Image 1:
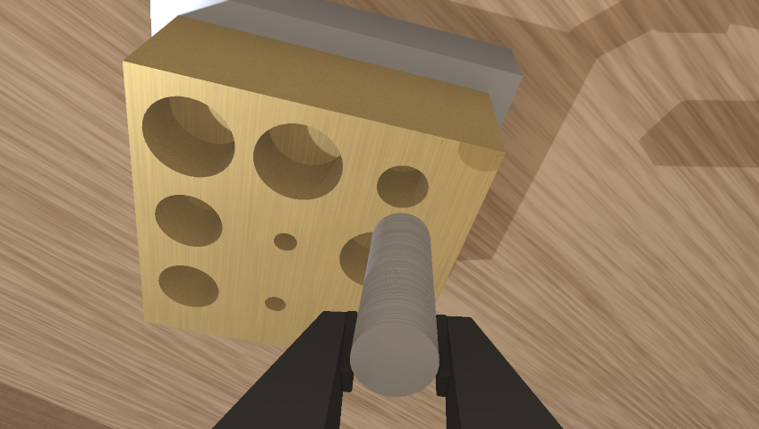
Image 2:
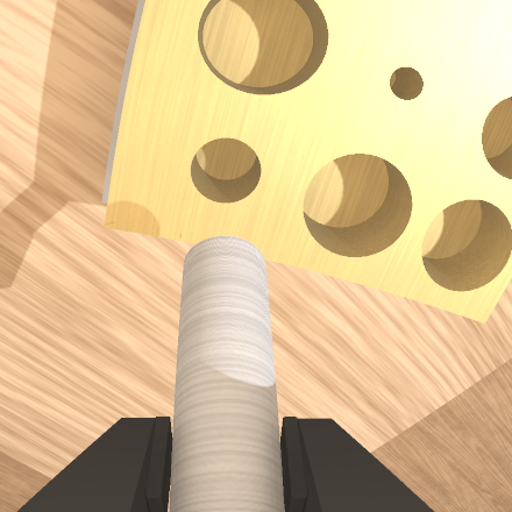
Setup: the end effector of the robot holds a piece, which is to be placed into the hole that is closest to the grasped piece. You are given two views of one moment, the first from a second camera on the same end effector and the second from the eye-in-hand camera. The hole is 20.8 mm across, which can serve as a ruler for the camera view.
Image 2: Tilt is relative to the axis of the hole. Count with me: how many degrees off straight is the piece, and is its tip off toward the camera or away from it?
16 degrees, toward the camera.
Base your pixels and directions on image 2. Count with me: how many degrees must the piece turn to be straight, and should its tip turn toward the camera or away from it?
16 degrees, away from the camera.
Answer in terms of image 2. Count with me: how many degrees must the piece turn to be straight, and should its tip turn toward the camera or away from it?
16 degrees, away from the camera.
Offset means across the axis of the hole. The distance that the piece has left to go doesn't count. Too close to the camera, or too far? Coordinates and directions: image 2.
Too far.
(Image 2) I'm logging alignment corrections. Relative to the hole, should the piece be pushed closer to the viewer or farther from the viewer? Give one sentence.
It should be pushed closer to the viewer.
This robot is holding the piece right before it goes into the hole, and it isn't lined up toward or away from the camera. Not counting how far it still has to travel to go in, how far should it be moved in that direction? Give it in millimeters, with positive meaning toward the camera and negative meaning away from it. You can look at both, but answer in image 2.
+11 mm
